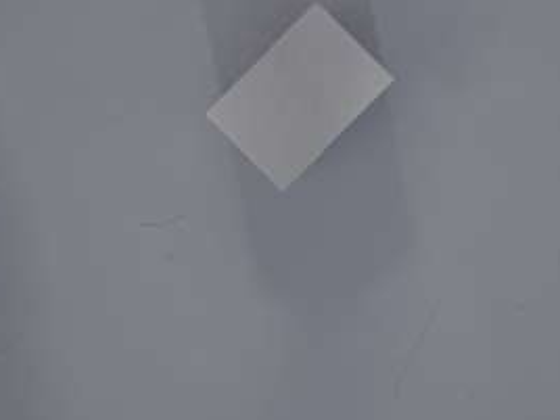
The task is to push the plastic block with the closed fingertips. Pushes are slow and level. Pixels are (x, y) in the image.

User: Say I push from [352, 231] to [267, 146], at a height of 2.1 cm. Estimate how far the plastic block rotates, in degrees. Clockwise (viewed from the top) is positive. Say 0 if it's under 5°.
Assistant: 33
